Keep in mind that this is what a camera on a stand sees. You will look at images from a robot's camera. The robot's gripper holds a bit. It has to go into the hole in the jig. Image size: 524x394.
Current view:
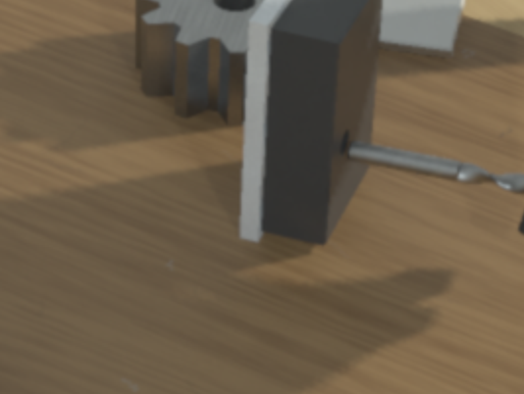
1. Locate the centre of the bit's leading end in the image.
(349, 150)
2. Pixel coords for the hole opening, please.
(344, 142)
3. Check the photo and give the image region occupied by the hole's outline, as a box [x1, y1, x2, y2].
[340, 130, 348, 154]
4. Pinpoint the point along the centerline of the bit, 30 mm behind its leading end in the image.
(486, 177)
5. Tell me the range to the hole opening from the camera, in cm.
47.0 cm
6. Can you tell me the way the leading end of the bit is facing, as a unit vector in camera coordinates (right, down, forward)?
[-0.98, -0.19, 0.05]
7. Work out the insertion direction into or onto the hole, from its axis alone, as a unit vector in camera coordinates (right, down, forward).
[-0.97, -0.22, 0.08]
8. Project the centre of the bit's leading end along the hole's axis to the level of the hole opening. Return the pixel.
(344, 148)
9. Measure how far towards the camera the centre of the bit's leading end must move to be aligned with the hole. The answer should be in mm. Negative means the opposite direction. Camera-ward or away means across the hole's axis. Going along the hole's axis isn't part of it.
0.9
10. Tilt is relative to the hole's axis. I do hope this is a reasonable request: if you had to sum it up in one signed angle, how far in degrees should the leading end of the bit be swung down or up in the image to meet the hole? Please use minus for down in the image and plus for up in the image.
+1.7°
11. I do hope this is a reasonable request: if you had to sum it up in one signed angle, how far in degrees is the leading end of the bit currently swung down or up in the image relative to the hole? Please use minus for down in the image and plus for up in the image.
-1.7°
